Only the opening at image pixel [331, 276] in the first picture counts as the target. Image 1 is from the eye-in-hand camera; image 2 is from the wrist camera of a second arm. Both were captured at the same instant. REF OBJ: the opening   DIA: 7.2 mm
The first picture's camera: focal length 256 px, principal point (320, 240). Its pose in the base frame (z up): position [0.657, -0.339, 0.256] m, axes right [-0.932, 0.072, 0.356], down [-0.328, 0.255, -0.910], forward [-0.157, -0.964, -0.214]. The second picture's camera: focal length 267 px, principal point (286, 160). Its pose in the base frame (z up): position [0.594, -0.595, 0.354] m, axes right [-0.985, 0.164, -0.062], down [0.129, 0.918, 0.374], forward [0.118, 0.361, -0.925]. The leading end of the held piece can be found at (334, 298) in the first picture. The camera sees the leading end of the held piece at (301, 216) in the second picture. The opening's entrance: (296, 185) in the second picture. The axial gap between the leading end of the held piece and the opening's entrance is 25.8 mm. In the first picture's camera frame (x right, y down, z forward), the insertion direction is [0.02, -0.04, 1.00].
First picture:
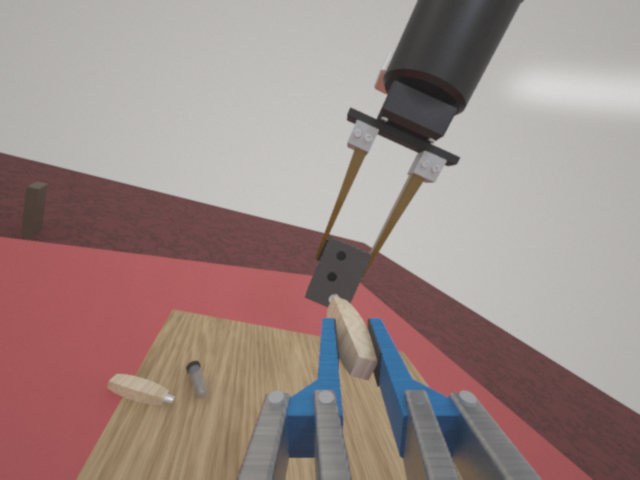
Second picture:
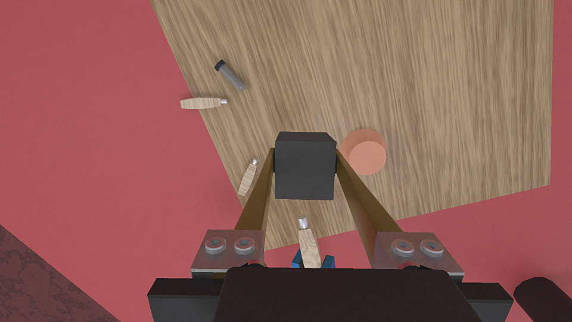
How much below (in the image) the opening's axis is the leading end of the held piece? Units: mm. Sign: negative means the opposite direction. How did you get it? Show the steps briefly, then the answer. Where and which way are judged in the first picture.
Tip at (334, 298), opening at (331, 276)
Gap along the axis ≈ 25.8 mm
Pushed straight in, it lands at (333, 289)
Its miss has a component of 12.7 px toward the bottom of the picture
Scale that way ≈ 1.34 px/mm
Offset = 12.7 / 1.34 = 9.5 mm
Final answer: 9.5
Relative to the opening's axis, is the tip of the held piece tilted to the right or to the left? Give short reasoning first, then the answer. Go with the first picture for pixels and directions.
Tip at (334, 298)
50 mm back along its center line: (356, 350)
If it were straight, that would be at (337, 329)
The difference has a component of 19.1 px to the right
At about 2.23 px/mm, that's 19.1 / 2.23 = 8.6 mm
Its tail end leans asin(8.6 / 50) = 10° that way, so its tip points to the left
Final answer: Left
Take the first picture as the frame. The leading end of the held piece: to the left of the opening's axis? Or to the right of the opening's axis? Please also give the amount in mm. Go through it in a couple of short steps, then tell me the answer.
Tip at (334, 298), opening at (331, 276)
Gap along the axis ≈ 25.8 mm
Pushed straight in, it lands at (333, 289)
Its miss has a component of 1.2 px to the right
Scale that way ≈ 1.35 px/mm
Offset = 1.2 / 1.35 = 0.9 mm
Final answer: Right, 0.9 mm
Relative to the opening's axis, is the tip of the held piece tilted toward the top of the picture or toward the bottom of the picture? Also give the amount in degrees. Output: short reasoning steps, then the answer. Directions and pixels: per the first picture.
Tip at (334, 298)
50 mm back along its center line: (356, 350)
If it were straight, that would be at (337, 329)
The difference has a component of 22.9 px toward the bottom of the picture
At about 2.19 px/mm, that's 22.9 / 2.19 = 10.5 mm
Its tail end leans asin(10.5 / 50) = 12° that way, so its tip points toward the top of the picture
Final answer: Up, 12 degrees
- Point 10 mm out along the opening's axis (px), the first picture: (332, 279)
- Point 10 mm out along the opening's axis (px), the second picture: (296, 199)
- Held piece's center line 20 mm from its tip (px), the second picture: (307, 239)
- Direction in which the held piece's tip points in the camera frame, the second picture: [-0.23, -0.92, -0.32]
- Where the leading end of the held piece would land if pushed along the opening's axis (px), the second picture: (303, 182)
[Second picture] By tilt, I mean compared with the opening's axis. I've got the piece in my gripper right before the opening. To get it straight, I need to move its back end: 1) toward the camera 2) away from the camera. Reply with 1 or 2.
1
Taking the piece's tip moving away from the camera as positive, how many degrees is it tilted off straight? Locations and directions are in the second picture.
-8°
